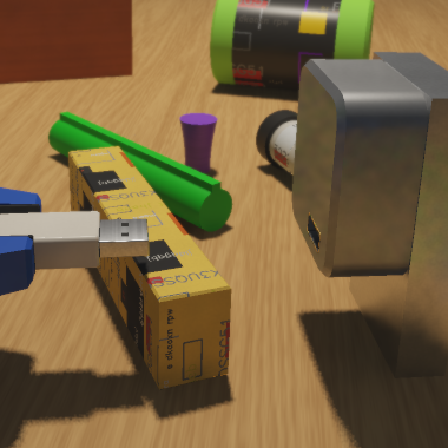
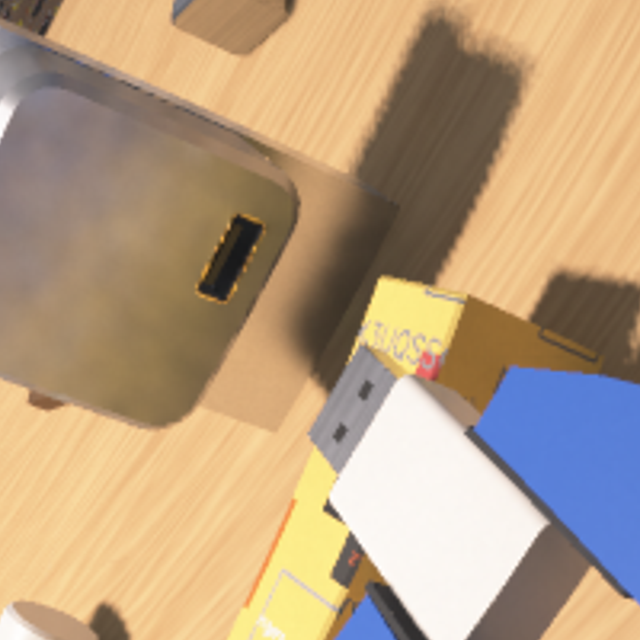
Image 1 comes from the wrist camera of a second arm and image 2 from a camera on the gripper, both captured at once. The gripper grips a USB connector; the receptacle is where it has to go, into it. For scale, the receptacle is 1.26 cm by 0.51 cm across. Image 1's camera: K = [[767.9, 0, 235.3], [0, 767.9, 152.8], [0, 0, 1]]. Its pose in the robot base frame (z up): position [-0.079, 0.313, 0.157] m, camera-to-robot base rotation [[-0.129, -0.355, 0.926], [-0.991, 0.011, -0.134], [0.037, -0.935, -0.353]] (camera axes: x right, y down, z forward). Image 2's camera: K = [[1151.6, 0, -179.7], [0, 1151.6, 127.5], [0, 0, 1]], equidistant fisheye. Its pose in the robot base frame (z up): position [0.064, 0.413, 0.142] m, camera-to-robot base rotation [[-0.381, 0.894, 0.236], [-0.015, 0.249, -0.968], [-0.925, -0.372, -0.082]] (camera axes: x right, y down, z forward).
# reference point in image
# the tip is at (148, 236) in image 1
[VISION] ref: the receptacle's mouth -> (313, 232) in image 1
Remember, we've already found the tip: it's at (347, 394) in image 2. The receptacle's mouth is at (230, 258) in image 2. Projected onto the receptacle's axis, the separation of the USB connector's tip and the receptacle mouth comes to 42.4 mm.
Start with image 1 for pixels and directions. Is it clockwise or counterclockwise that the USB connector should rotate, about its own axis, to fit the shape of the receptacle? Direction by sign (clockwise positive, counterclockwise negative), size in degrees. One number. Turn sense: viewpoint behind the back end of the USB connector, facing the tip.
-1
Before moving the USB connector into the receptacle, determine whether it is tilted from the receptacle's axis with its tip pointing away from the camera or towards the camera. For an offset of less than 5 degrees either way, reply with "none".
none
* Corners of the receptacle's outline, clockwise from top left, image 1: (309, 213), (320, 234), (318, 253), (307, 230)
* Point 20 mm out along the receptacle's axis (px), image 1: (236, 234)
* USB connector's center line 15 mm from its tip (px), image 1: (87, 238)
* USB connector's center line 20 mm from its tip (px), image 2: (427, 485)
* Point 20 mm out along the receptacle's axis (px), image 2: (279, 314)
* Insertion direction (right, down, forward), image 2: [0.01, -0.25, 0.97]
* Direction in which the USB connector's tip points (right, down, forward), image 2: [0.01, -0.24, 0.97]
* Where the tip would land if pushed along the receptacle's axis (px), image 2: (230, 258)
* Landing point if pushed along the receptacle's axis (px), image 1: (313, 232)
